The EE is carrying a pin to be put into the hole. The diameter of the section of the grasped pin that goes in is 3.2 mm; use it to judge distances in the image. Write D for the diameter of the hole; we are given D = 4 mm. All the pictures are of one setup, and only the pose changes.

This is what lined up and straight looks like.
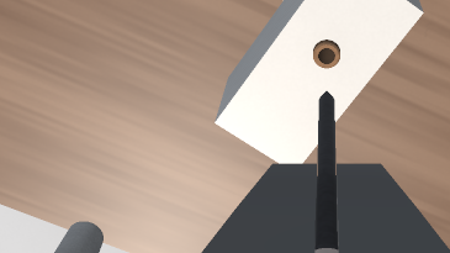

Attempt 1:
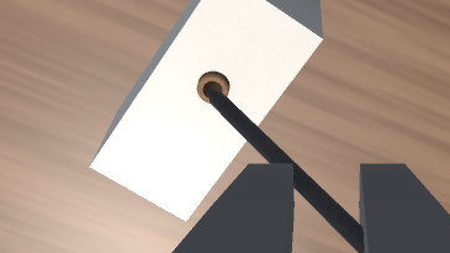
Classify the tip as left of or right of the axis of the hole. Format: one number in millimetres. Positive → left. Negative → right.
1.1
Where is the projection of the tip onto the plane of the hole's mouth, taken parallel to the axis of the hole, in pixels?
[207, 88]
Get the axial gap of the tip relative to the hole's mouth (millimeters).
0.4 mm

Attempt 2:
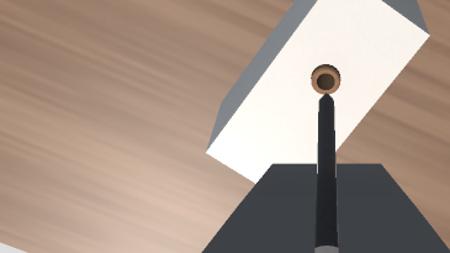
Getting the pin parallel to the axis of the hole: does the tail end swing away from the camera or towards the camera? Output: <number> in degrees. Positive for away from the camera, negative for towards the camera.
0
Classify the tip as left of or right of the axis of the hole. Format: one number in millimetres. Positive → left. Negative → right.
-0.1
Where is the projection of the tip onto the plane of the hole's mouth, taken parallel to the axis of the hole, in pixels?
[326, 81]
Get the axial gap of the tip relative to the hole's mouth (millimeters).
6.8 mm

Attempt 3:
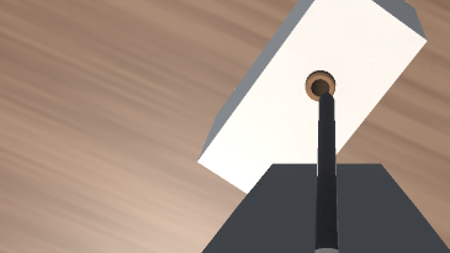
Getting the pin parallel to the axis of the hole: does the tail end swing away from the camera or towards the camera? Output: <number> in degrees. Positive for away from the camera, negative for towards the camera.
-4
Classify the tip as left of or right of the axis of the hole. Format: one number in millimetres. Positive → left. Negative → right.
-1.4
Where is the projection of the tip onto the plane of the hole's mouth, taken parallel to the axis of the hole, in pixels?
[326, 88]
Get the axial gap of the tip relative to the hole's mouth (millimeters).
2.2 mm
